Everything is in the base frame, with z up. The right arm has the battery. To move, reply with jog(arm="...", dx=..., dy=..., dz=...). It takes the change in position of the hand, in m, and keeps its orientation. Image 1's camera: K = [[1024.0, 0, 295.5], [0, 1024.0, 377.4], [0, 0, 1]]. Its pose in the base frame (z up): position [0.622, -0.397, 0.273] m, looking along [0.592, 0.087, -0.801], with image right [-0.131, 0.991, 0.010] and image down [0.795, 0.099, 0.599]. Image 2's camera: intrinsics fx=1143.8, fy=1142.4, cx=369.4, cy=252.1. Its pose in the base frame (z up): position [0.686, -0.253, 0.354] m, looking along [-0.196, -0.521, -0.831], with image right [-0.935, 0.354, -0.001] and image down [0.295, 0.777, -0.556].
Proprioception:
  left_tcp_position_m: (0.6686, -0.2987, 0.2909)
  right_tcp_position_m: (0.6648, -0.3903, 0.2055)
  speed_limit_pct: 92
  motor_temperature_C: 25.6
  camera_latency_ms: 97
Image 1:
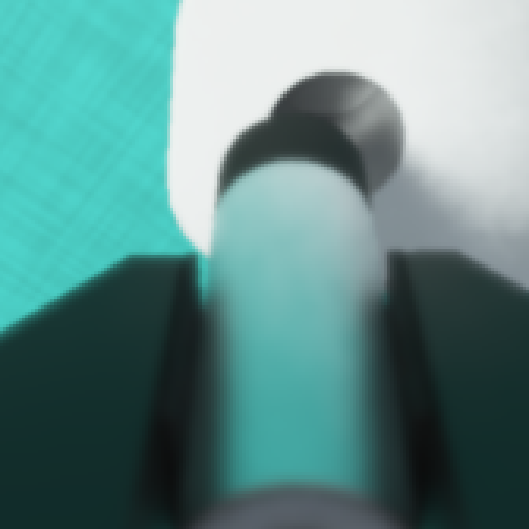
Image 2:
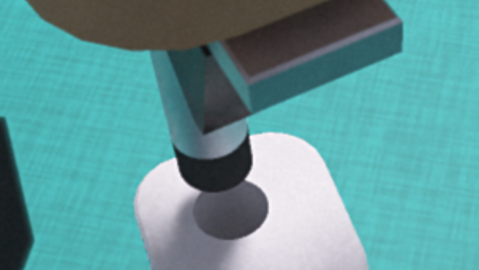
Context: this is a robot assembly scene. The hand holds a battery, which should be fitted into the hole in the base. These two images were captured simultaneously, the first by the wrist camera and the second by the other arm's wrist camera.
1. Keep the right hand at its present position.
jog(arm="right", dx=0.0000, dy=0.0000, dz=0.0000)
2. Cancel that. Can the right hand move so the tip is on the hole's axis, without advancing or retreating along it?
jog(arm="right", dx=-0.0007, dy=0.0044, dz=0.0000)
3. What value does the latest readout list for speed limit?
92%
